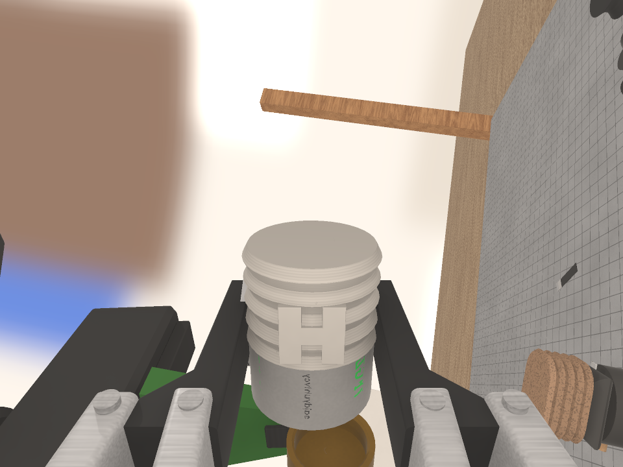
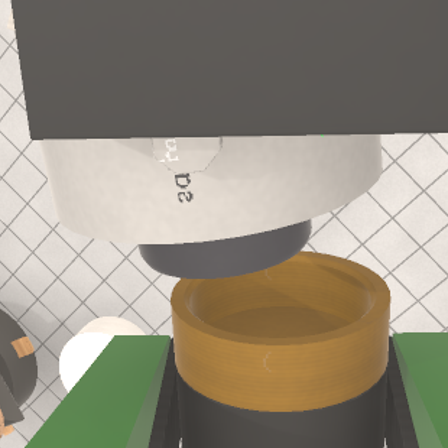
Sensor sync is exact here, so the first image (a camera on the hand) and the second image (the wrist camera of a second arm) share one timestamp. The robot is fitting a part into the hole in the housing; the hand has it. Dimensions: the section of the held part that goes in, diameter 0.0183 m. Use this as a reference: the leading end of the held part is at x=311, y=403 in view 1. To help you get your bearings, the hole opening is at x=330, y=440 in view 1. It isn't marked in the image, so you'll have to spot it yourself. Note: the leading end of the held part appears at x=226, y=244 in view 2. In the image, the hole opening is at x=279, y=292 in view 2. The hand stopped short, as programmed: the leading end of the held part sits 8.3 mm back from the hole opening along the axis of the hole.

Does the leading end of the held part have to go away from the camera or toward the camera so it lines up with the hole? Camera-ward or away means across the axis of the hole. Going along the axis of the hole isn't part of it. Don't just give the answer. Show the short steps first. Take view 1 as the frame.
View 1: leading end at x=311, y=403, hole at x=330, y=440
View 2: leading end at x=226, y=244, hole at x=279, y=292
Let g be the gap along the axis, d the offset away from view 1's camera, and s the offset to the right in view 1
s ≈ -5.7 mm
In view 1 it looks 9.2 mm out along the axis: 0.61 g + 0.79 d + 0.03 s = 9.2
In view 2 it looks 5.1 mm out along the axis: 0.9 g + 0.01 d + 0.43 s = 5.1
Solving: g = 8.3 mm, d = 5.4 mm
Answer: Toward
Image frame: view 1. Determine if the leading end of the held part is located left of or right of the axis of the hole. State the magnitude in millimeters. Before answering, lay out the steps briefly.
Leading end at x=311, y=403, hole at x=330, y=440
Gap along the axis ≈ 8.3 mm
Pushed straight in, it lands at x=311, y=423
Its miss has a component of 19.7 px left
Scale that way ≈ 3.45 px/mm
Offset = 19.7 / 3.45 = 5.7 mm
Answer: Left, 5.7 mm
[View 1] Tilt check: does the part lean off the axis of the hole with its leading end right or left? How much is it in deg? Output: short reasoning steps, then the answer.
Leading end at x=311, y=403
50 mm back along its center line: x=312, y=241
If it were straight, that would be at x=311, y=249
The difference has a component of 0.4 px right
At about 4.16 px/mm, that's 0.4 / 4.16 = 0.1 mm
Its back end leans asin(0.1 / 50) = 0° that way
Answer: 0°
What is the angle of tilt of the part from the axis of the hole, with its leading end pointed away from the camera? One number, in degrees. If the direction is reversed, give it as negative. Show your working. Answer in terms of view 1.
Leading end at x=311, y=403
50 mm back along its center line: x=312, y=241
If it were straight, that would be at x=311, y=249
The difference has a component of 8.9 px away from the camera
At about 1.93 px/mm, that's 8.9 / 1.93 = 4.6 mm
Its back end leans asin(4.6 / 50) = 5° that way, so its leading end points toward the camera
Answer: -5
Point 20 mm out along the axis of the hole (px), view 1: x=332, y=388
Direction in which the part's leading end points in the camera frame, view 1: [-0.01, 0.94, 0.35]
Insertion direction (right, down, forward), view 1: [0.00, 0.90, 0.44]
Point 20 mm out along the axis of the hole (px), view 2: x=276, y=121
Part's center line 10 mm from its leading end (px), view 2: x=213, y=153
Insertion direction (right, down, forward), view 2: [0.05, 0.91, 0.41]
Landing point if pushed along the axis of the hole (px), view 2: x=229, y=314
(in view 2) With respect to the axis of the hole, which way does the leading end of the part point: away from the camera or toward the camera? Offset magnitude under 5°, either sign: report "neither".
neither
